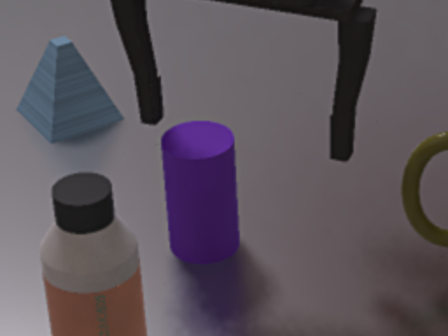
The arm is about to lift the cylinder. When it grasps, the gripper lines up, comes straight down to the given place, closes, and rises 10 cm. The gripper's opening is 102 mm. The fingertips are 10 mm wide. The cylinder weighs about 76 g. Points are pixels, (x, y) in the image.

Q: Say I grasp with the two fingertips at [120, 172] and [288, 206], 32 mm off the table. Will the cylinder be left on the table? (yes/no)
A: no
